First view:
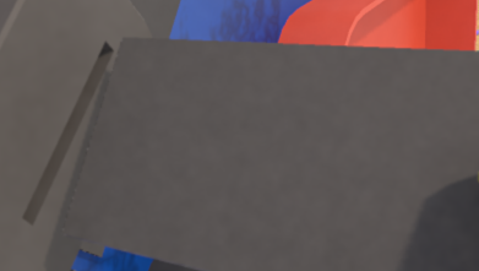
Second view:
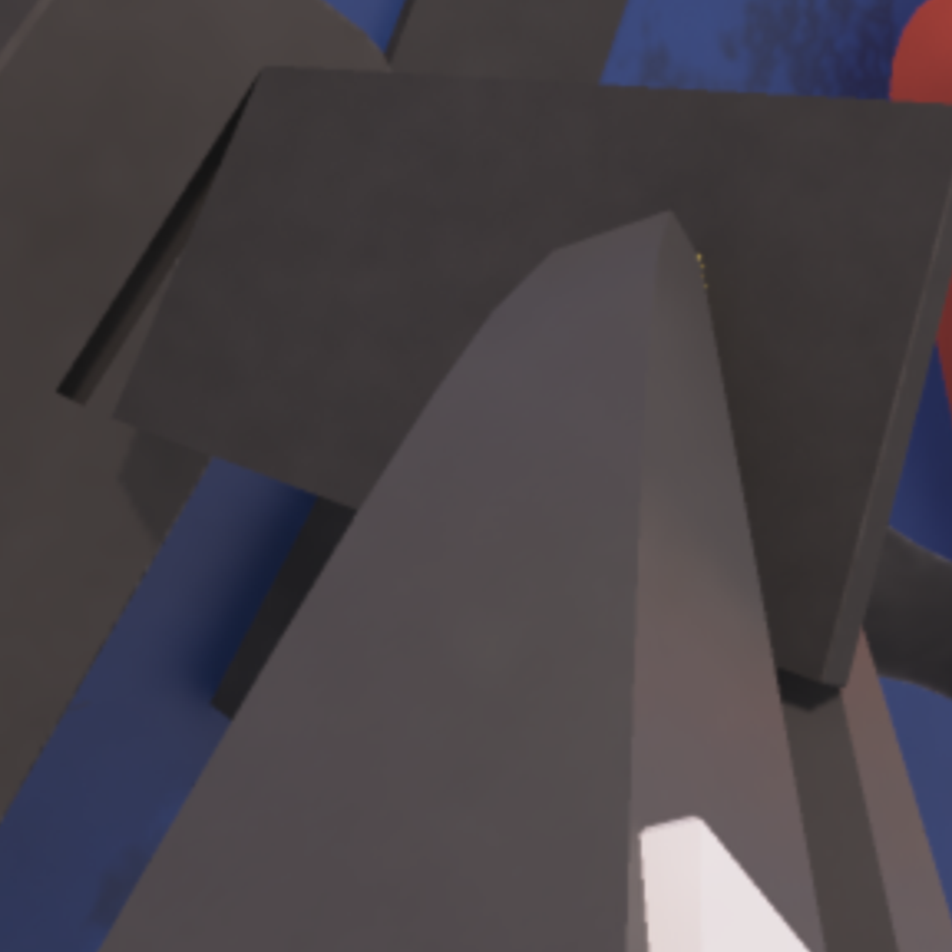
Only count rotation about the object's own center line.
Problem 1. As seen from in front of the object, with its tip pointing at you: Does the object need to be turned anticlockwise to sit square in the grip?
Yes
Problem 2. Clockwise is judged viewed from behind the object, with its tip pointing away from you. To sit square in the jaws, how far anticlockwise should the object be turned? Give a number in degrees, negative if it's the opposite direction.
-25
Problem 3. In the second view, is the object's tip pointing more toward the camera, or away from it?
Away
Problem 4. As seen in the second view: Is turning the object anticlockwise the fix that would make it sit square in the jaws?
No
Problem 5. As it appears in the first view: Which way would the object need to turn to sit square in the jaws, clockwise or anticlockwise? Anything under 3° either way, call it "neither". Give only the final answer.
Clockwise
